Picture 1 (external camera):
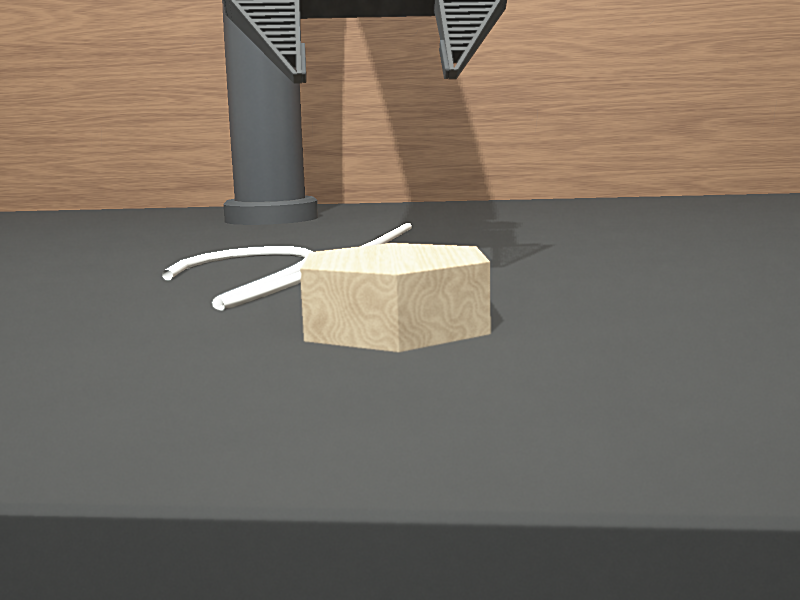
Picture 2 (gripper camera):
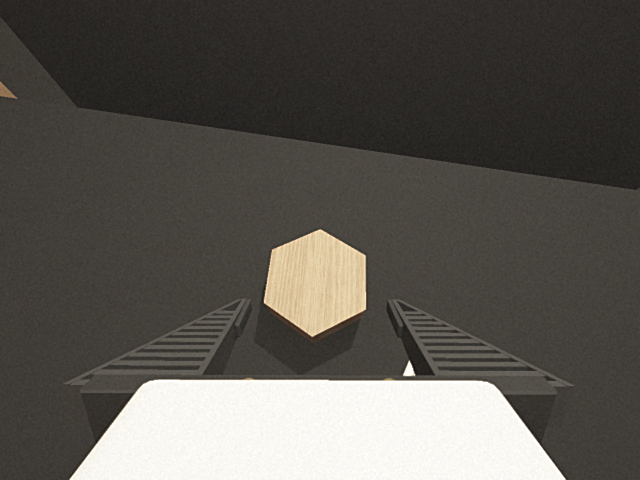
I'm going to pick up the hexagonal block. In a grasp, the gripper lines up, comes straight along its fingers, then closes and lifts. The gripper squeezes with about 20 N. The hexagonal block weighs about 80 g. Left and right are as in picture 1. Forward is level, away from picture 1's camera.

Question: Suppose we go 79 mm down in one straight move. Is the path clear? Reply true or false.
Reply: true
